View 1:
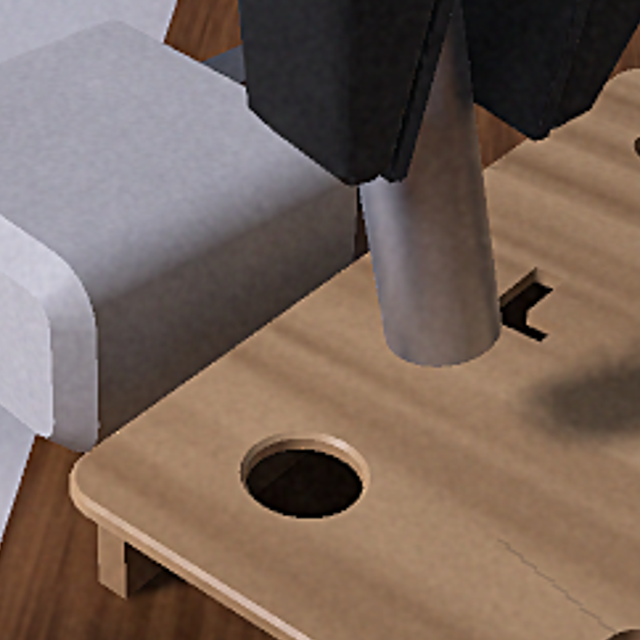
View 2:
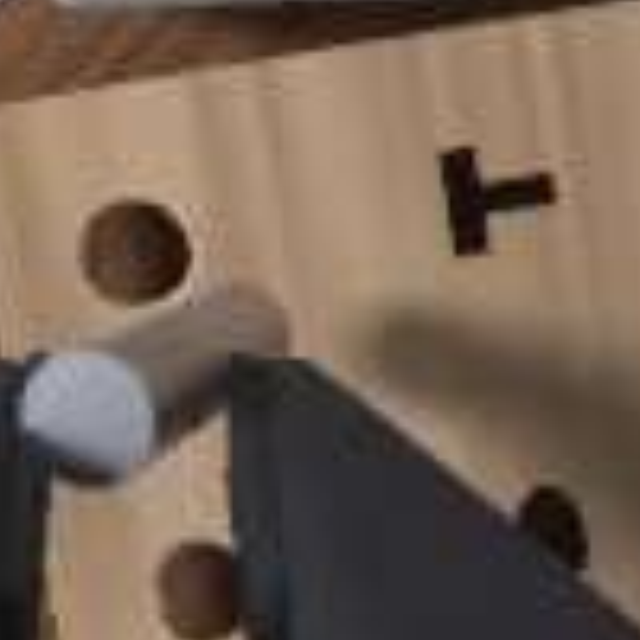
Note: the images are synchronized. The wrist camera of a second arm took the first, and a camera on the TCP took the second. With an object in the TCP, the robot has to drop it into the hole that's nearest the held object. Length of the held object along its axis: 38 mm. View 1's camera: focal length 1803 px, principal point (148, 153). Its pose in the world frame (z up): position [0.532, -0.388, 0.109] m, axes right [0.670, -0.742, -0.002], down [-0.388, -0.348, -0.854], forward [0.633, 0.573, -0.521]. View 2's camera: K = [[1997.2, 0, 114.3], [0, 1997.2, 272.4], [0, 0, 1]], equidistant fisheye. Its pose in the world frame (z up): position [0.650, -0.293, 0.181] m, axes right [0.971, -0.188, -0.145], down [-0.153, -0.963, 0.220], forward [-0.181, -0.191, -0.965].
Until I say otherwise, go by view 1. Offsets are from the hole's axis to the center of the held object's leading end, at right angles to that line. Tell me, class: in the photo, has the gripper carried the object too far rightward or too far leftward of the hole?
It has carried it too far rightward.

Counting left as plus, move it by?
9.7 mm

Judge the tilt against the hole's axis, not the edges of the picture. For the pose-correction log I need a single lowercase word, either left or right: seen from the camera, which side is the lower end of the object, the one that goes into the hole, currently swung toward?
right

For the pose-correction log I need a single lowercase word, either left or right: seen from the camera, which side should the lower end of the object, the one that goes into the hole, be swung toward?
left

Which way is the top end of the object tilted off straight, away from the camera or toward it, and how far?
Toward the camera, 3.1 degrees

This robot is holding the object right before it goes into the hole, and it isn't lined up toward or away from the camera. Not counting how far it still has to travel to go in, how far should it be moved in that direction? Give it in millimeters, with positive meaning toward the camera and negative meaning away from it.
+4.5 mm
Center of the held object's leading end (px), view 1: (442, 328)
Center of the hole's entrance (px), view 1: (304, 473)
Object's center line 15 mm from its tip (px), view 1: (418, 168)
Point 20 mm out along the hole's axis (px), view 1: (316, 265)
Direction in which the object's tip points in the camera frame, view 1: [0.20, 0.82, 0.53]
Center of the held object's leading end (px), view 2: (239, 336)
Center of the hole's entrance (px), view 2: (137, 255)
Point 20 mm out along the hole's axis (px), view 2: (102, 309)
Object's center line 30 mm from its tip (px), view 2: (124, 400)
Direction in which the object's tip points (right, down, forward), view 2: [0.31, -0.11, 0.94]
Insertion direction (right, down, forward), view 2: [0.15, -0.22, 0.96]
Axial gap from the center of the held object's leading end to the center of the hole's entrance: 12.1 mm
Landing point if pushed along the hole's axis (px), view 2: (250, 302)
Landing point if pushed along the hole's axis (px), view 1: (430, 448)

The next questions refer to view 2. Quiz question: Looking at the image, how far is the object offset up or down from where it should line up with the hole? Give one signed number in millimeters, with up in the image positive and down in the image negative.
-3.9 mm

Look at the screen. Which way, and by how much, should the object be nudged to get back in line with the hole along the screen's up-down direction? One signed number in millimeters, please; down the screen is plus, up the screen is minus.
-3.9 mm

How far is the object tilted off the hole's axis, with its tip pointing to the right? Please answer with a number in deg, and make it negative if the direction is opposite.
10.0

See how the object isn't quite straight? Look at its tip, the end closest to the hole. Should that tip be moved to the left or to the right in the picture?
Left
